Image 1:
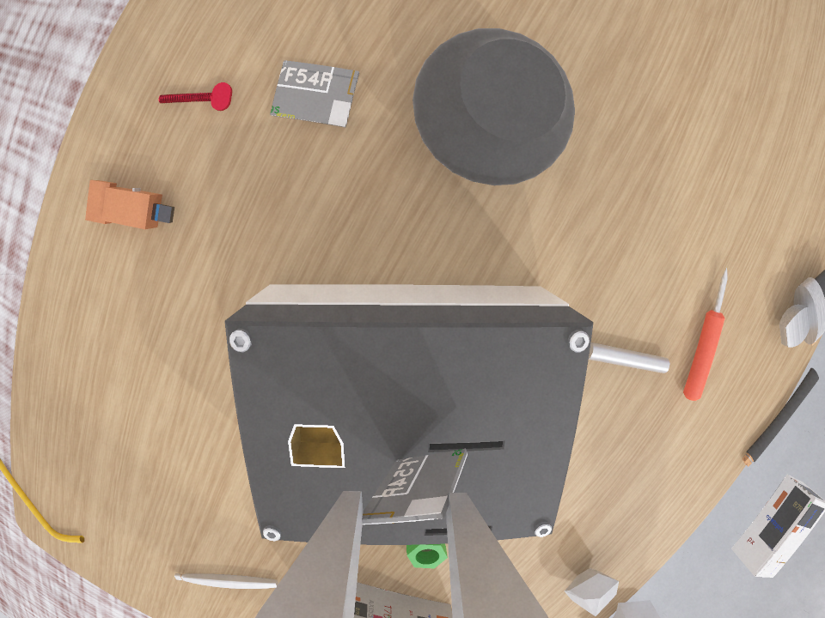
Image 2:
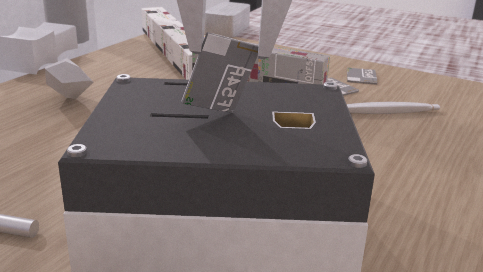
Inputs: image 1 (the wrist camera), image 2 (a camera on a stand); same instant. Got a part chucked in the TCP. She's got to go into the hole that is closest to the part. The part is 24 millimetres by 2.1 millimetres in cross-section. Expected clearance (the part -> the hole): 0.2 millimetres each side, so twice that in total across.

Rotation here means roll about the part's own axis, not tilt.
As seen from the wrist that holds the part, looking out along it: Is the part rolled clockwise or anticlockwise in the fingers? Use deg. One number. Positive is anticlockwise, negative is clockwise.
22

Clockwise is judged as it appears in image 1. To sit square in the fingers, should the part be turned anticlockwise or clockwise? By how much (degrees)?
Clockwise, 22 deg

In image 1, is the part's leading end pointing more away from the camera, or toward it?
Away

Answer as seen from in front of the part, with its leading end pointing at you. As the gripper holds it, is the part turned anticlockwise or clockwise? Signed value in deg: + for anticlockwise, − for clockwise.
-22

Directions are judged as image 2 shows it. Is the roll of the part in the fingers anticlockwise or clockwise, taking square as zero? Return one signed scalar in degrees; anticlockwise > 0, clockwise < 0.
22
